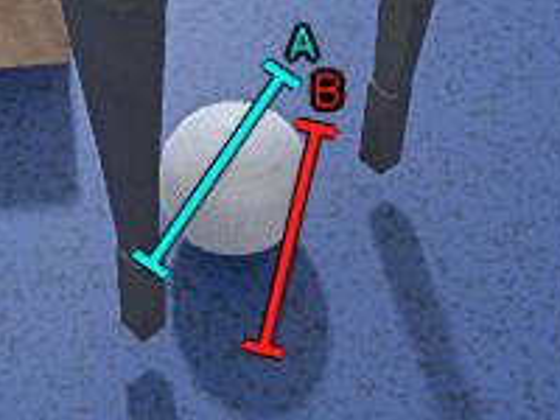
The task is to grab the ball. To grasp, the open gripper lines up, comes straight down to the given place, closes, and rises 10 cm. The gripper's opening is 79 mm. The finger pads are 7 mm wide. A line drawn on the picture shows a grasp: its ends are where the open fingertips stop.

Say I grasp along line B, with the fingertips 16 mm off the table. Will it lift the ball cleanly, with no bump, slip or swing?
No.
